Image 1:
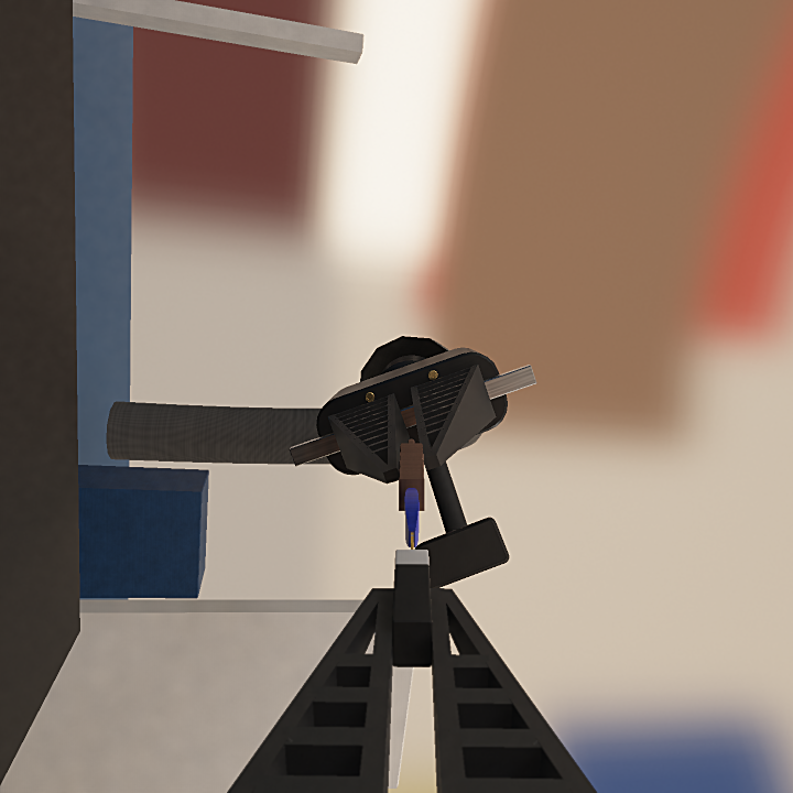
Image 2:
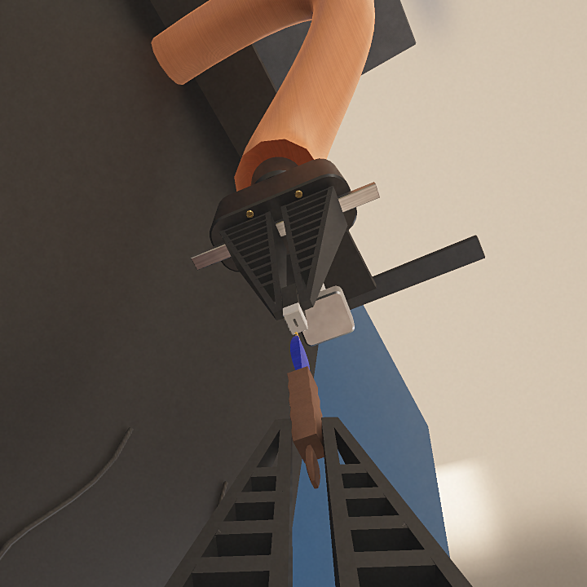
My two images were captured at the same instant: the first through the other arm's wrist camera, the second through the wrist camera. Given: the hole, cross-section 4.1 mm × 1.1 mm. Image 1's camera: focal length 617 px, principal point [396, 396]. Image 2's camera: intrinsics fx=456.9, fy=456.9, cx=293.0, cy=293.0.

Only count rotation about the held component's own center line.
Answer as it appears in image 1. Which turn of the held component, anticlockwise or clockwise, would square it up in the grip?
Anticlockwise

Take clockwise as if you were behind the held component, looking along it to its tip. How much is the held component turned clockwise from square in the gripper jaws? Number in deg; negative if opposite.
-19.0

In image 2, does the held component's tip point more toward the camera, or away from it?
Away

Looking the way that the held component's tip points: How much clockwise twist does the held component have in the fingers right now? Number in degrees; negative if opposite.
-19.0
